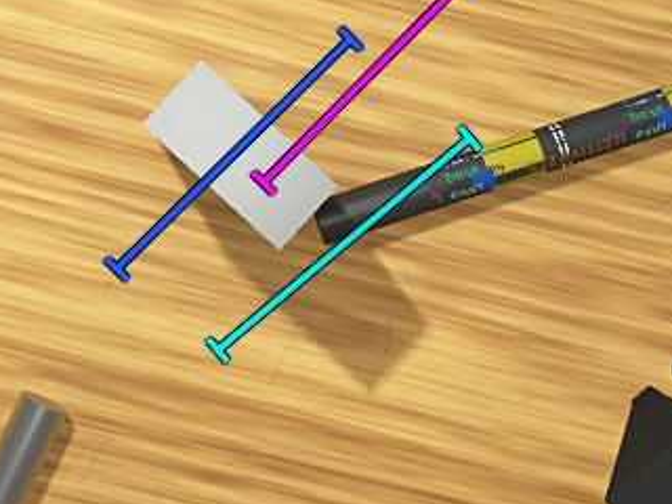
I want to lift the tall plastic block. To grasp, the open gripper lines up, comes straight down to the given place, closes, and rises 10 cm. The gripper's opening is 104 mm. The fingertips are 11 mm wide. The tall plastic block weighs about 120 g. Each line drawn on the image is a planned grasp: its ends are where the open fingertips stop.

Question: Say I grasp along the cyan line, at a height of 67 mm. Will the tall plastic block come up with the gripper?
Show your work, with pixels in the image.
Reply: Open fingertips: (217, 350) and (469, 138)
Way in: clear.
Between the pads: nothing. They close 8 mm to the side of it.
Answer: No
